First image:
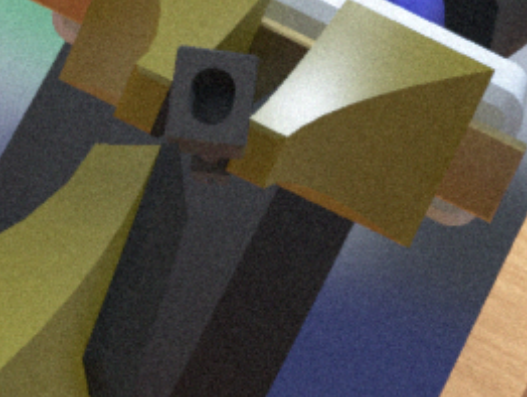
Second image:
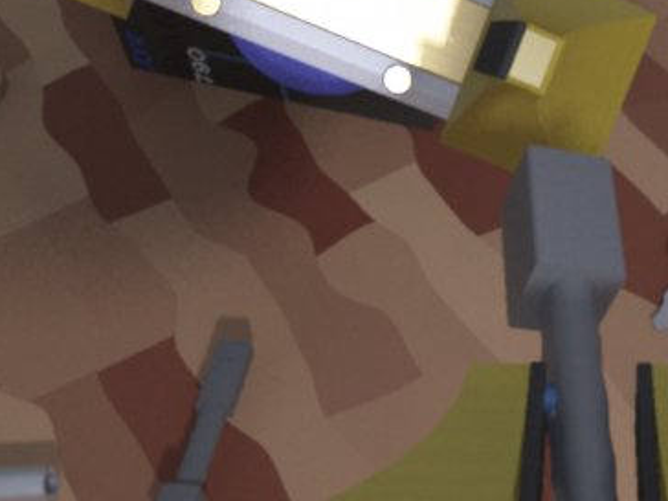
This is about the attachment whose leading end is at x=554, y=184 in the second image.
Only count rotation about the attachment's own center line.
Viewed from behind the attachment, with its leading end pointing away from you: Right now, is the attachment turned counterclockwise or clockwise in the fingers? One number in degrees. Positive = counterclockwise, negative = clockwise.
-19.0

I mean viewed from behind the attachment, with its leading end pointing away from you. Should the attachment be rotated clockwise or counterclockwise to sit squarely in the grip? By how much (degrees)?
19.0 degrees counterclockwise

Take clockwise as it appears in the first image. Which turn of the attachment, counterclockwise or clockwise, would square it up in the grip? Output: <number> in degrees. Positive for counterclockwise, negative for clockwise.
-19.0

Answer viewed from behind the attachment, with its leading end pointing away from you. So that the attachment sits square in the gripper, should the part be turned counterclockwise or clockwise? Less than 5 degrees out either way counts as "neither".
counterclockwise

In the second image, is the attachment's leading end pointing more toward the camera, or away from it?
away
